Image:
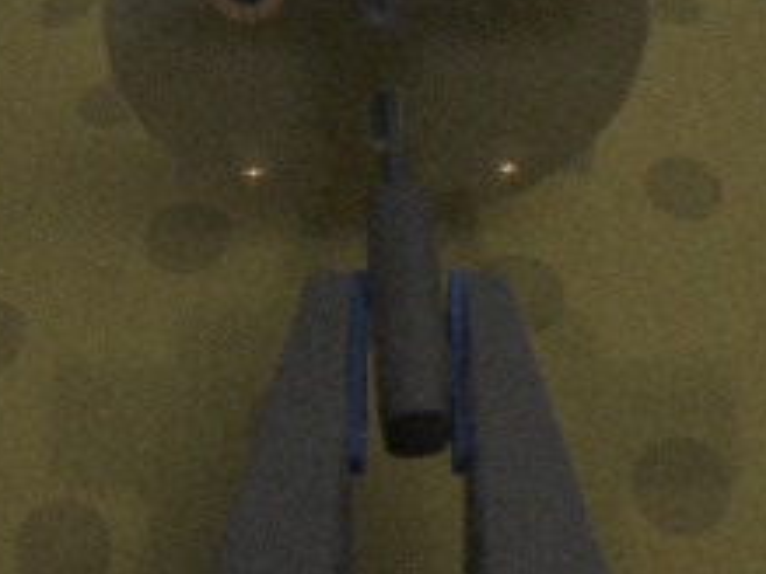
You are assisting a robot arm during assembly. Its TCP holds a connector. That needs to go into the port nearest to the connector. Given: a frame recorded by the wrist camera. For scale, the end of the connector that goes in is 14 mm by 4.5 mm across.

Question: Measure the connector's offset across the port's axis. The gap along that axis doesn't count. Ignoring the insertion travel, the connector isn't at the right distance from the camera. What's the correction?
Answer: Move it farther from the camera.
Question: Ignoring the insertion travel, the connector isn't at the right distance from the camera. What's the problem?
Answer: It's too close to the camera.
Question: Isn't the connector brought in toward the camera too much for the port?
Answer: Yes
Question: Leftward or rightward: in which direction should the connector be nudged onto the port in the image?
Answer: Leftward
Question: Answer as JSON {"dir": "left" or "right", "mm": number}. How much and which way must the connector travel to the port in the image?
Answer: {"dir": "left", "mm": 1.4}
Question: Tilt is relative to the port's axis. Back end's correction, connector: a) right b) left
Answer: b
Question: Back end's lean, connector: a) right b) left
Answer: a
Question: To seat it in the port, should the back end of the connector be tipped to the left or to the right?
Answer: left
